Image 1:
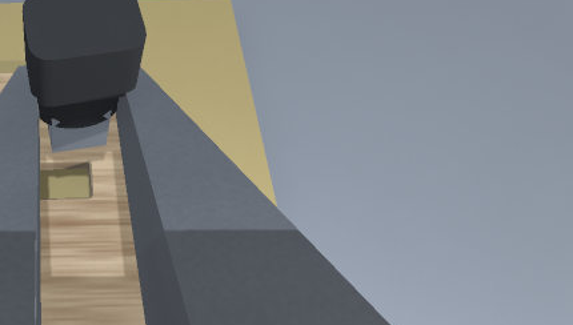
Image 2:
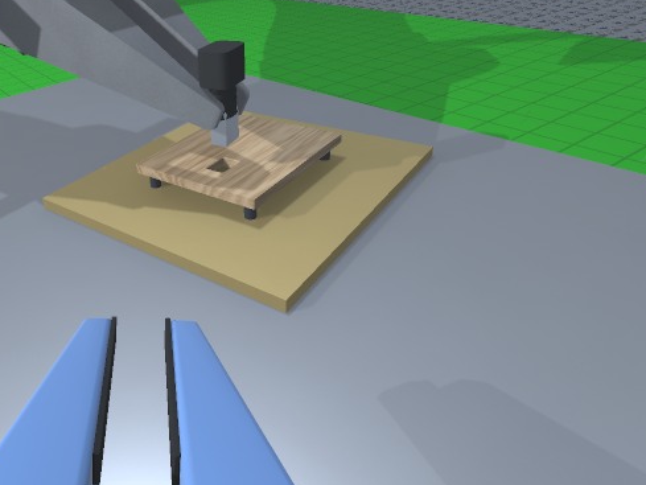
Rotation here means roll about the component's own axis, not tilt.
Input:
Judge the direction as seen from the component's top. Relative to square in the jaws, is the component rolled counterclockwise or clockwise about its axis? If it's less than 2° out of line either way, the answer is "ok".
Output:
Counterclockwise
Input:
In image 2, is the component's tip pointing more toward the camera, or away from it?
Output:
Away
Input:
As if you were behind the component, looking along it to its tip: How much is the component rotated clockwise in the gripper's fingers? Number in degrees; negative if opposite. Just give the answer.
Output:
-8
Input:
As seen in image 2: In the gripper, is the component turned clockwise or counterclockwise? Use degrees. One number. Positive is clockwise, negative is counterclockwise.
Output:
-8
